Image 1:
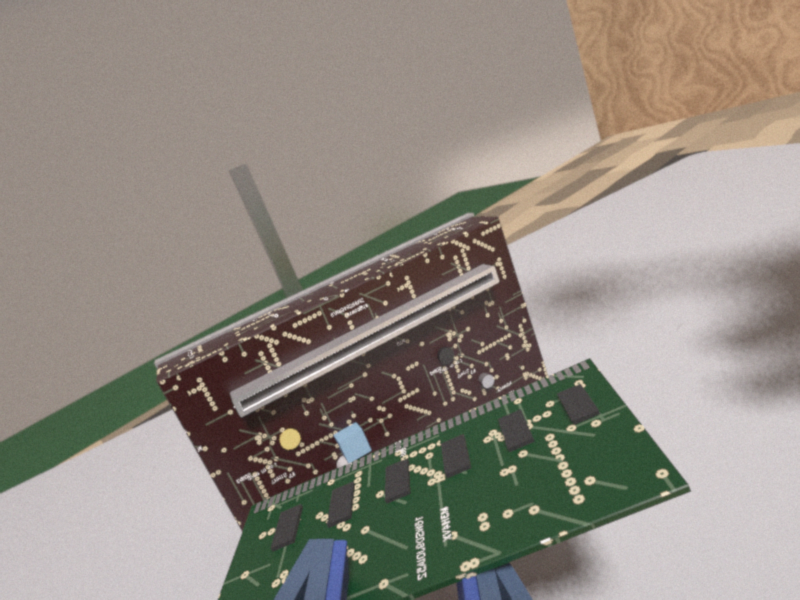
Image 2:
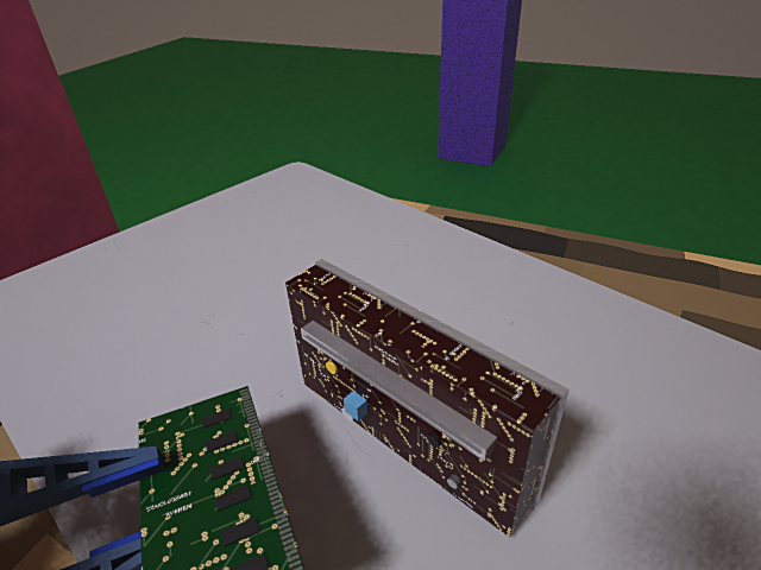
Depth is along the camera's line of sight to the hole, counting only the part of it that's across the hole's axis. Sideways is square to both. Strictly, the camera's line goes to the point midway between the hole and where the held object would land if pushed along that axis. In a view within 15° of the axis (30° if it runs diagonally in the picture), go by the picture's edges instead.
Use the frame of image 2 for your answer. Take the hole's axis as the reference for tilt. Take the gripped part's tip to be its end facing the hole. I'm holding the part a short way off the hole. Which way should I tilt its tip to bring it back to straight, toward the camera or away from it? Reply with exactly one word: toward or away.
away
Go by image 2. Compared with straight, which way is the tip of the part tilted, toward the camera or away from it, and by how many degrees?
Toward the camera, 14°
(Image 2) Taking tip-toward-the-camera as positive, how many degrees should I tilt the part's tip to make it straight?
-14 degrees
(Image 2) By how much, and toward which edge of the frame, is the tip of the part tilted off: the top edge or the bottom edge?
20° toward the bottom edge
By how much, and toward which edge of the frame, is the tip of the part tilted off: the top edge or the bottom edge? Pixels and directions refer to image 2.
20° toward the bottom edge
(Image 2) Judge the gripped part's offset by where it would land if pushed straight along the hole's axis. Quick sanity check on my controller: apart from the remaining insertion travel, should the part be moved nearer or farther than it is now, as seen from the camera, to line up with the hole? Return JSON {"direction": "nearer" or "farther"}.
{"direction": "nearer"}
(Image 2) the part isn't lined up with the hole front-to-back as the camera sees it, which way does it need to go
forward, toward the camera
